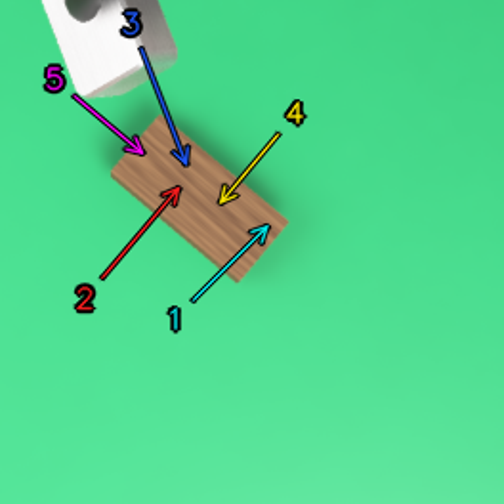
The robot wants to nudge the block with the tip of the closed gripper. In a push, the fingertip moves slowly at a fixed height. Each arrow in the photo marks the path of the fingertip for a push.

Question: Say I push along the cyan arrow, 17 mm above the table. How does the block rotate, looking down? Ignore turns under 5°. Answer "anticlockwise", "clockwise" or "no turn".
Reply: anticlockwise
